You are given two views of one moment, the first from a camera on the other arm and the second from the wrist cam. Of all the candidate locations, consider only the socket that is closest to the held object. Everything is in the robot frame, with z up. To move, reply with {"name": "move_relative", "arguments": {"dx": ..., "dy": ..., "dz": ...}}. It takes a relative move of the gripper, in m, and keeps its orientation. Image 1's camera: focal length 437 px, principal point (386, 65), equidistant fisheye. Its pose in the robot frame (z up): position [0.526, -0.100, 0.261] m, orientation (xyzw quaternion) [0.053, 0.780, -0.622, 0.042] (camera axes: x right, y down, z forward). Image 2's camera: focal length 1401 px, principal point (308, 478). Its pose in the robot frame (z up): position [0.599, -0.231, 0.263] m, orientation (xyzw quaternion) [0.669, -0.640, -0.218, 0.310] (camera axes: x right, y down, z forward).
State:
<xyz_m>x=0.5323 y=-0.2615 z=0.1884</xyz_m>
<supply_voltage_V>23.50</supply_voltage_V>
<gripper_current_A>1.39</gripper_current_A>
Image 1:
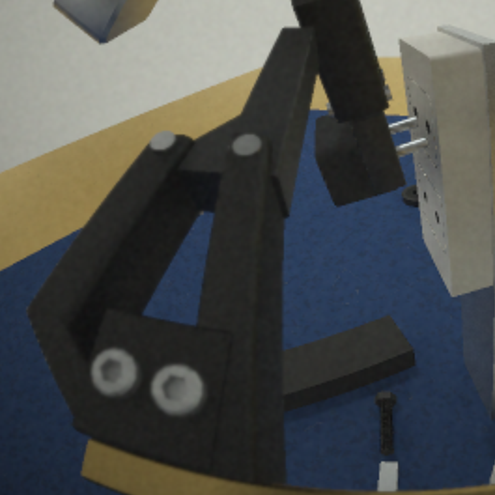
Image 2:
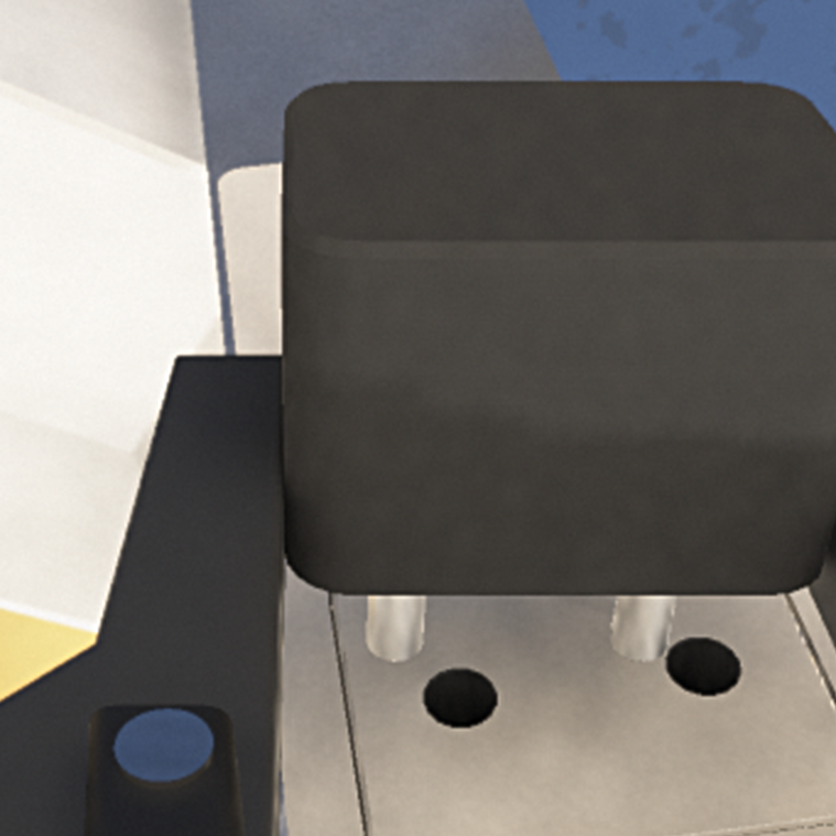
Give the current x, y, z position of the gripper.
x=0.5323 y=-0.2615 z=0.1884

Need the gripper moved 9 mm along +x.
{"name": "move_relative", "arguments": {"dx": 0.0090, "dy": 0.0000, "dz": 0.0000}}
